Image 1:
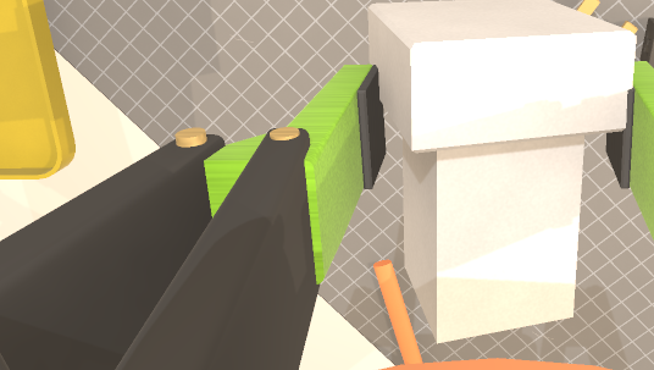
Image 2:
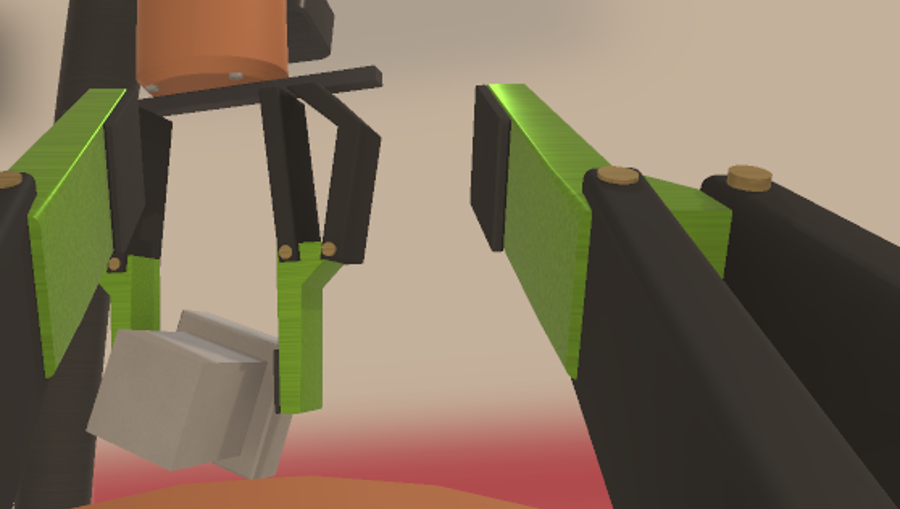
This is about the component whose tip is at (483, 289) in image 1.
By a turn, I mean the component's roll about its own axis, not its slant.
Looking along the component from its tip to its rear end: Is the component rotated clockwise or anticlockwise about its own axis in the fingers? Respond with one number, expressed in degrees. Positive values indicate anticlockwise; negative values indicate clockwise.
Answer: -20

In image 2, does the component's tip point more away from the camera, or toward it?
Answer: Toward

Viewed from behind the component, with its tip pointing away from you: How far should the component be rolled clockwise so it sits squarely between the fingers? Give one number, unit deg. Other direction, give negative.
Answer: 20

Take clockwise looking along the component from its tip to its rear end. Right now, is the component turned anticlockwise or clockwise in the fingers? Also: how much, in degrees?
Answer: 20° clockwise

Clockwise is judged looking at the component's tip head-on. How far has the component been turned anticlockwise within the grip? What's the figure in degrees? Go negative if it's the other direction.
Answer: -20
